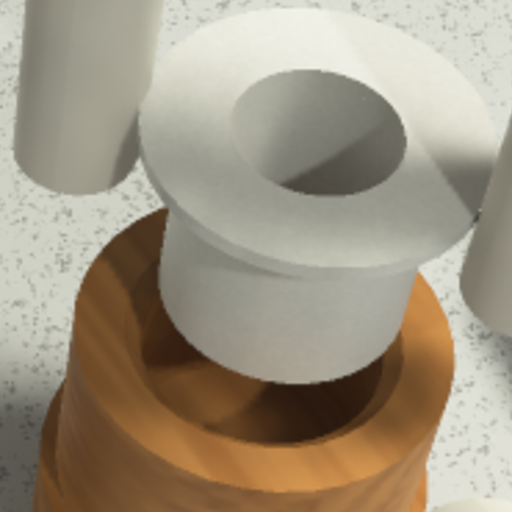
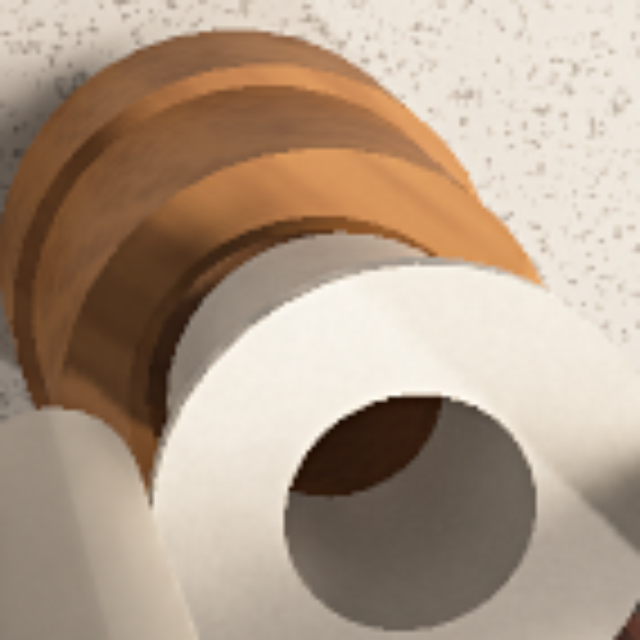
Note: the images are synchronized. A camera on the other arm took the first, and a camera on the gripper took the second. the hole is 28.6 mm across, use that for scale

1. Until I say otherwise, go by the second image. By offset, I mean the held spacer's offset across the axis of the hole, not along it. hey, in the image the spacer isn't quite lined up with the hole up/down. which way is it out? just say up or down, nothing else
up
